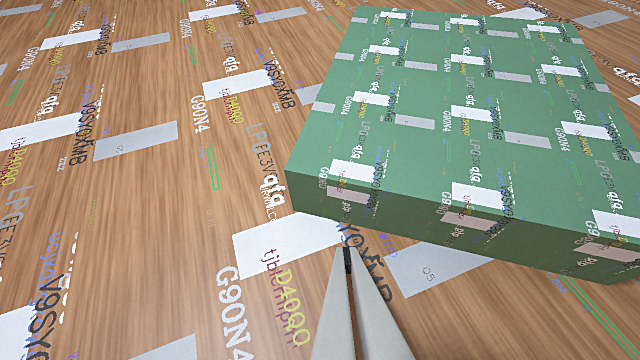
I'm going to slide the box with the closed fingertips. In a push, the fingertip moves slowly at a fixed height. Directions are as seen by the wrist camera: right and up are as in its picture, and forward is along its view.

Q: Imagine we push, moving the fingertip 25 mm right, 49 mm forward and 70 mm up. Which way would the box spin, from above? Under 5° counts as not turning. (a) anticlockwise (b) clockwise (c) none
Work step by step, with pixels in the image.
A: The push goes from (345, 251) to (371, 144).
In the image, it goes mostly up.
The center of mass is at (448, 106). Projected to the push's height, it's at (442, 118).
The push's line passes left of the center of mass.
Pushing up, left of the center of mass, turns it clockwise.
Answer: b
